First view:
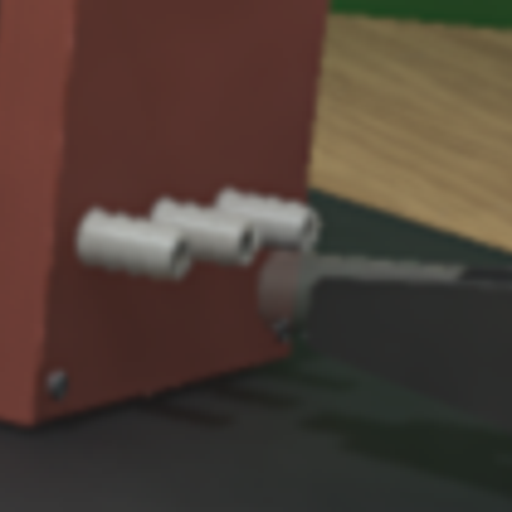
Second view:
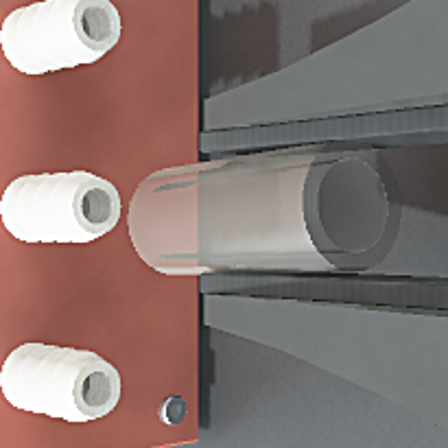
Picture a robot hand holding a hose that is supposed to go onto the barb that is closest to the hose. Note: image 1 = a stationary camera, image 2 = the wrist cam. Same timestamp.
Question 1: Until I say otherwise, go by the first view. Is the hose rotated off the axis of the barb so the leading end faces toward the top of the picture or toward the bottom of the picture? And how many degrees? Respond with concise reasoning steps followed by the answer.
Leading end at (273, 291)
10 mm back along its center line: (332, 296)
If it were straight, that would be at (330, 302)
The difference has a component of 5.4 px toward the top of the picture
At about 6.36 px/mm, that's 5.4 / 6.36 = 0.8 mm
Its back end leans asin(0.8 / 10) = 5° that way, so its leading end points toward the bottom of the picture
So: down, 5°
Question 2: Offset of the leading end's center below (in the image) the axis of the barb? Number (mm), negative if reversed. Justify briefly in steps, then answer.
Leading end at (273, 291), barb at (247, 242)
Gap along the axis ≈ 6.4 mm
Pushed straight on, it lands at (237, 284)
Its miss has a component of 42.5 px toward the bottom of the picture
Scale that way ≈ 6.27 px/mm
Offset = 42.5 / 6.27 = 6.8 mm
So: 6.8
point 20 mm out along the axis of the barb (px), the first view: (361, 264)
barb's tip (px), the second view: (97, 206)
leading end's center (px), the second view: (173, 221)
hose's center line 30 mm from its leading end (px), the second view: (340, 206)
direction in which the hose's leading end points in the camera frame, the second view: [-0.63, 0.04, 0.78]
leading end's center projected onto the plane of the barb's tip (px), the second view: (142, 221)
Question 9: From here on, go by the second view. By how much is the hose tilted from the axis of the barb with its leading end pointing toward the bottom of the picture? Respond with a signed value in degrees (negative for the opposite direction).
3
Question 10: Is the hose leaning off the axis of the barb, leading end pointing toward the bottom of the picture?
yes
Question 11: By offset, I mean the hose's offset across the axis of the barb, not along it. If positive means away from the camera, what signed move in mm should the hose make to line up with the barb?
-6.5 mm
